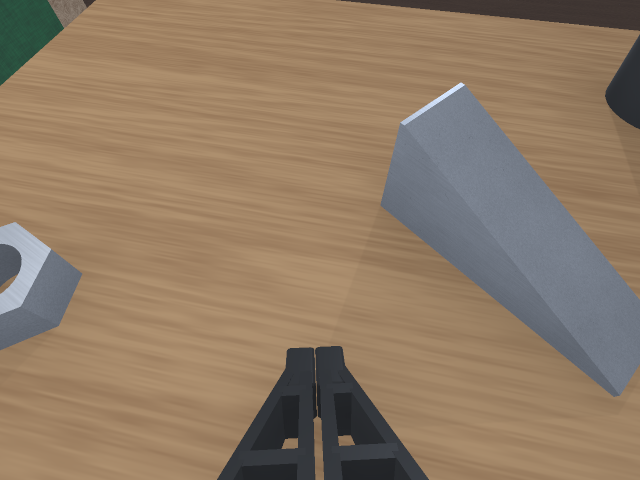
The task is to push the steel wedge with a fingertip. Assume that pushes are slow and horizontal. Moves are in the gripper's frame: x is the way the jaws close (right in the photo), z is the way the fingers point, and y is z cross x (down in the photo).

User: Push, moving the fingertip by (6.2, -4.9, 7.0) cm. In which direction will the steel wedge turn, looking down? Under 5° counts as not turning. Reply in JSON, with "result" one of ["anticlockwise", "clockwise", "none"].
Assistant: {"result": "clockwise"}

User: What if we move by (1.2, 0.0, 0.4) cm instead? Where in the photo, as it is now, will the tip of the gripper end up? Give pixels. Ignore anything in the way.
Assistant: (347, 353)

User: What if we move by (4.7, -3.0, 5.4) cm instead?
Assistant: (414, 220)
